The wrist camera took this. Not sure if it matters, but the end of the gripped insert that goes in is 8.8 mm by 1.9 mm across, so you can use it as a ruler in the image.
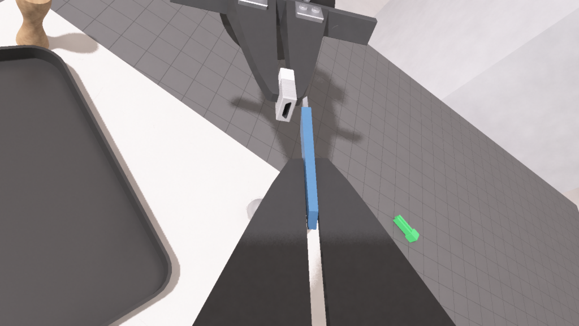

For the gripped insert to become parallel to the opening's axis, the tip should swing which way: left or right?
Left
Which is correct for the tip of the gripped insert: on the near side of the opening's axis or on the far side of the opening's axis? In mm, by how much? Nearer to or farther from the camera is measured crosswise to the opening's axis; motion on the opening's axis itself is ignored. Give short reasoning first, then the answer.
Tip at [304, 105], opening at [286, 110]
Gap along the axis ≈ 1.1 mm
Pushed straight in, it lands at [304, 103]
Its miss has a component of 4.4 px to the near side
Scale that way ≈ 1.77 px/mm
Offset = 4.4 / 1.77 = 2.5 mm
=> 2.5 mm to the near side
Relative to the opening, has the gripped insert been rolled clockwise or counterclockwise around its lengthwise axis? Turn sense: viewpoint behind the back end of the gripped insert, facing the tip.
Counterclockwise
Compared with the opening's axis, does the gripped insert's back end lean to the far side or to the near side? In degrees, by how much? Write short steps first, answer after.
Tip at [304, 105]
50 mm back along its center line: [308, 167]
If it were straight, that would be at [317, 194]
The difference has a component of 24.1 px to the near side
At about 1.89 px/mm, that's 24.1 / 1.89 = 12.8 mm
Its back end leans asin(12.8 / 50) = 15° that way, so its tip points to the far side
=> 15° to the near side
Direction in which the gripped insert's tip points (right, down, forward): [0.01, -0.54, 0.84]
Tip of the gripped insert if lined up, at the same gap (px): [286, 111]
